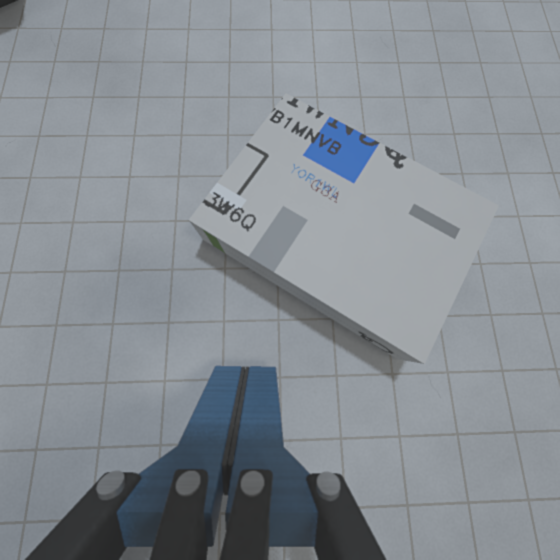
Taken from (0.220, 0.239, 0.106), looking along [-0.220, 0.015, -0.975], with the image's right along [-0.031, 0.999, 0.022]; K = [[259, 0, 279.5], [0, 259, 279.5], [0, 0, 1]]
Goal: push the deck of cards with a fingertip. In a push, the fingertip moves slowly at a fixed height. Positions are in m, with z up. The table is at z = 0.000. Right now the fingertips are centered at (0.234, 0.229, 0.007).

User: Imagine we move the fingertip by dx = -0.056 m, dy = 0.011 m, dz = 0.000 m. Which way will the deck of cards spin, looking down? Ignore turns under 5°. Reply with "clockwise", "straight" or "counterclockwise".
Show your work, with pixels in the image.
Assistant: The push goes from (245, 378) to (281, 234).
In the image, it goes mostly up.
The center of mass is at (340, 223).
The push's line passes left of the center of mass.
Pushing up, left of the center of mass, turns it clockwise.
Answer: clockwise

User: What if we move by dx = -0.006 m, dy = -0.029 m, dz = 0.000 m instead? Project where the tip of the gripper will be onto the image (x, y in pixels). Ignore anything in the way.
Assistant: (165, 359)
